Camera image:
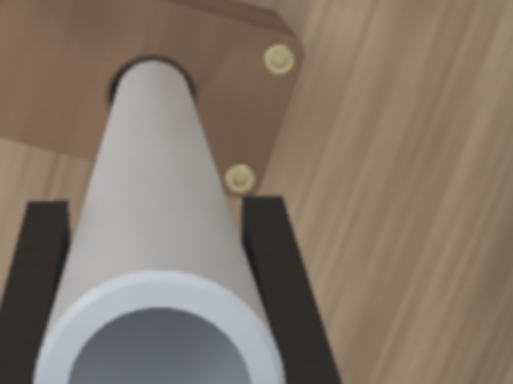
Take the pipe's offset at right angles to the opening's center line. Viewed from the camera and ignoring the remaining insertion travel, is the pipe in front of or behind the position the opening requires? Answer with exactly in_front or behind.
in_front

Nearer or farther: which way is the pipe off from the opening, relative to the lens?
Nearer

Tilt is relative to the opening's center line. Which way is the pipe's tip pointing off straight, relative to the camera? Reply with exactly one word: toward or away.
away

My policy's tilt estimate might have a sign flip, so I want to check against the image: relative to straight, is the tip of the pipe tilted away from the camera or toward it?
The tip is tilted away from the camera.
